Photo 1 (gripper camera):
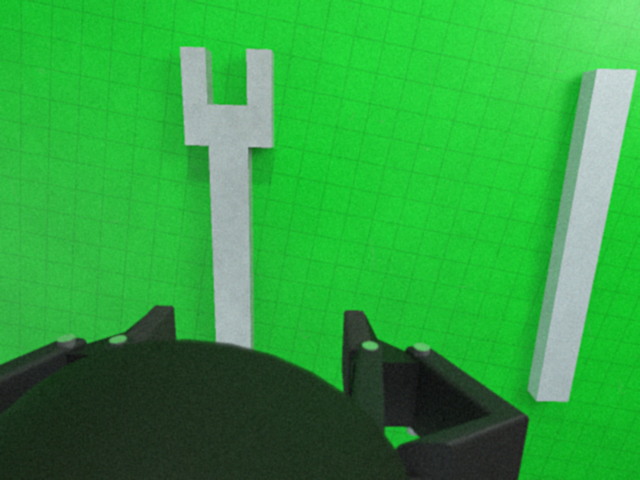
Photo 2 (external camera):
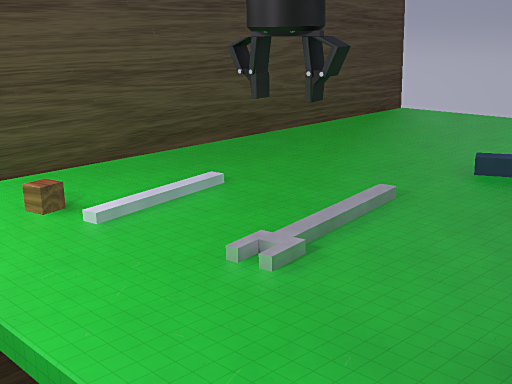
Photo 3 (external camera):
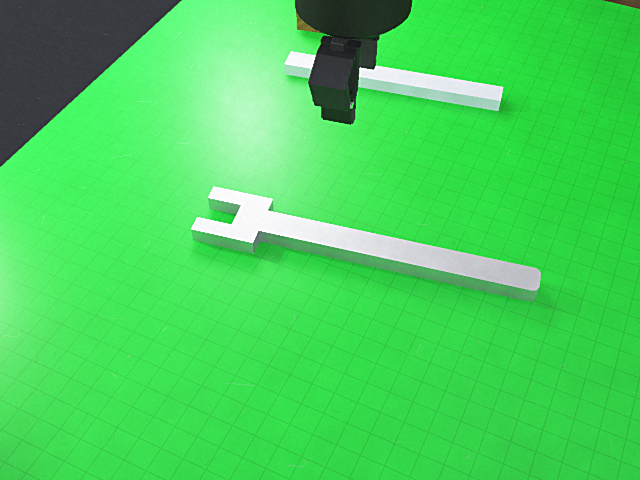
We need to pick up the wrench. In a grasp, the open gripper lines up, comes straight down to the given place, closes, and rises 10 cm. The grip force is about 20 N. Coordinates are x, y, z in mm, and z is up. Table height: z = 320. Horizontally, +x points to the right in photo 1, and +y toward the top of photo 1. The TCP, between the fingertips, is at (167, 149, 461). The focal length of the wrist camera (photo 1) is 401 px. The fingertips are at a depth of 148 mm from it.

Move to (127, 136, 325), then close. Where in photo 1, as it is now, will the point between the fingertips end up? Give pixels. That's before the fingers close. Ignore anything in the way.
(232, 259)

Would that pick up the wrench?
Yes

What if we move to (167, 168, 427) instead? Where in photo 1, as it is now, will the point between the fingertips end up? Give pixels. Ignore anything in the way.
(271, 259)

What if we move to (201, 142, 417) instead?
(345, 305)

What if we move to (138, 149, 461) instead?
(180, 338)

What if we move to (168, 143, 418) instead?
(277, 304)

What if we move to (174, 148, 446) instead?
(284, 321)

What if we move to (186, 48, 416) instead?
(315, 465)

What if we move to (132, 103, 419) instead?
(207, 379)

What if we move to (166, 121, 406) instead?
(276, 333)
